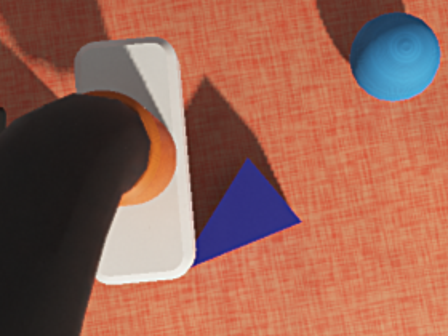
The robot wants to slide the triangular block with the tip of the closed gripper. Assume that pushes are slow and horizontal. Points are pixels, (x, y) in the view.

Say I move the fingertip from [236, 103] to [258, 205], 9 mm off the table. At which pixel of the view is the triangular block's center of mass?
[242, 216]

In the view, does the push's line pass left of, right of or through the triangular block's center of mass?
Right of it

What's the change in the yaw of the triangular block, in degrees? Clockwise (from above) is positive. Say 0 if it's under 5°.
31
